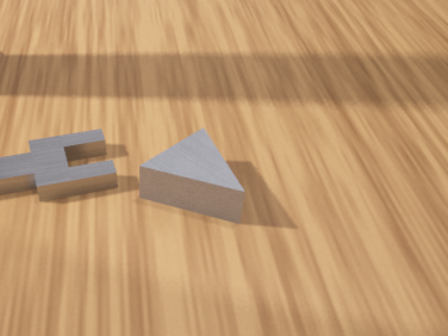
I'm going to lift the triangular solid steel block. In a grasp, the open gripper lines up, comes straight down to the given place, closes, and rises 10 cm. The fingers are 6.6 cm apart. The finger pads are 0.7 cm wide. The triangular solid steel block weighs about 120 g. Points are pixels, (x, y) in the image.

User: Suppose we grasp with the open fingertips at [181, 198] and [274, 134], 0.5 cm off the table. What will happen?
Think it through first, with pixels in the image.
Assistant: Way in: a finger hits the triangular solid steel block at [178, 175].
Answer: A finger hits the triangular solid steel block on the way in.
